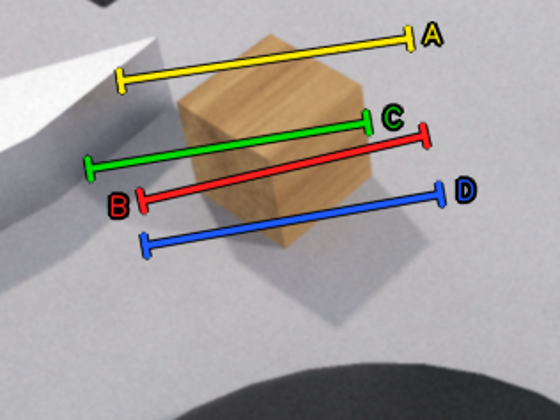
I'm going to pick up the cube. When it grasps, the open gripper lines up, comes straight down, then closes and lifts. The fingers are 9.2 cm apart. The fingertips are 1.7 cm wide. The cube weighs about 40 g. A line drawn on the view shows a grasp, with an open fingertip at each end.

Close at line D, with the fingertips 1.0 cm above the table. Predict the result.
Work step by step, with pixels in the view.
Open fingertips: [145, 245] and [440, 194]
Way in: clear.
The fingers overlap it by 3.1 cm from their tips.
They meet a corner or a slope.
That's too steep for friction to hold.
Answer: It slips out as the fingers close.
